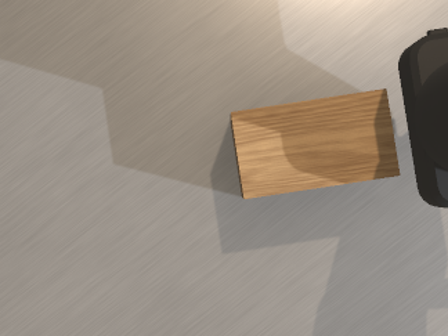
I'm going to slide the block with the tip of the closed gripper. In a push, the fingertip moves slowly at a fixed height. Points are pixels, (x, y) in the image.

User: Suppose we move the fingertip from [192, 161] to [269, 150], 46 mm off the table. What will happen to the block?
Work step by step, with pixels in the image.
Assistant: In the image, it goes mostly right.
The center of mass is at [309, 146]. Projected to the push's height, it's at [313, 144].
The push's line passes through the center of mass.
Pushing right, through the center of mass, slides it with almost no turn.
Answer: It slides along with almost no turn.
